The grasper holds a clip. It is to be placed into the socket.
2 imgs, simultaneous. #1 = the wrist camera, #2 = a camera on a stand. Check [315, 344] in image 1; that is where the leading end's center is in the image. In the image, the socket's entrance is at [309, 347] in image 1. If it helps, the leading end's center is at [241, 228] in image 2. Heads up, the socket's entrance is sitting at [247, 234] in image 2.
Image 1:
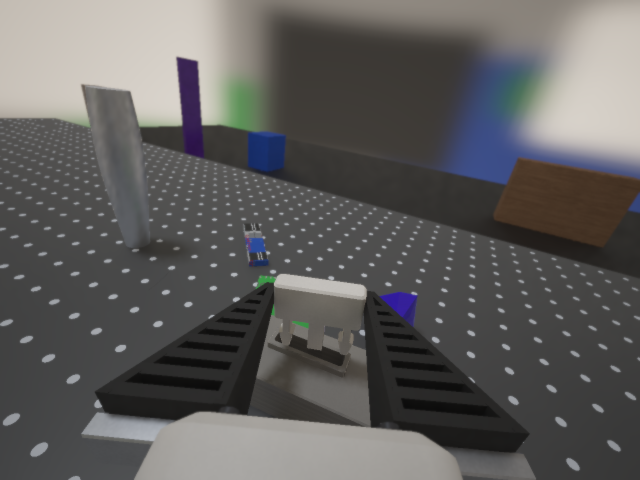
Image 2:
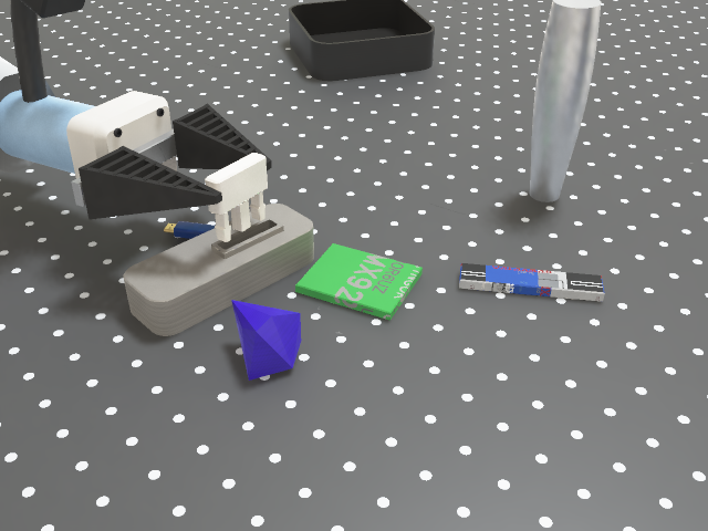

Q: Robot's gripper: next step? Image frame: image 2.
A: Tilt the clip's upper end 4 degrees closer to the camera, pivoting on its leading end. Twist it 13 degrees clockwise, as seen from its upper end. Move the clip 3 mm right and 1 mm farther from the camera. Then push it straight in.

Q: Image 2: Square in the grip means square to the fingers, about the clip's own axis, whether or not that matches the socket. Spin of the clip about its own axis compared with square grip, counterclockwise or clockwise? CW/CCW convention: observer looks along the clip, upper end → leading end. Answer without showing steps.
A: clockwise
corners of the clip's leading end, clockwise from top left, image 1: [285, 334], [348, 344], [347, 355], [281, 344]
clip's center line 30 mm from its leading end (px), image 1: [319, 297]
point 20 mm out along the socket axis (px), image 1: [313, 317]
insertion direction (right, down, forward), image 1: [-0.12, 0.88, 0.45]
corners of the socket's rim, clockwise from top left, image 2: [216, 244], [269, 219], [278, 224], [225, 250]
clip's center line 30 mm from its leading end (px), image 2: [237, 178]
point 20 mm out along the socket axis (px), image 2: [245, 203]
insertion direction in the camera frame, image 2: [0.01, 0.81, 0.59]
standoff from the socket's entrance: 5 mm
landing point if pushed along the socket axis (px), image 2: [242, 235]
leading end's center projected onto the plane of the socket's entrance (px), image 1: [314, 351]

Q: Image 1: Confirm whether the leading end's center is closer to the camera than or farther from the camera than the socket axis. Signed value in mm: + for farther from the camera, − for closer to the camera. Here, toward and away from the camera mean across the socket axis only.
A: -2

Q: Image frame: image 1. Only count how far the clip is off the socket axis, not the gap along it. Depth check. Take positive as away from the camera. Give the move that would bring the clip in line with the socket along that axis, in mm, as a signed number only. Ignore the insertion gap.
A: +2
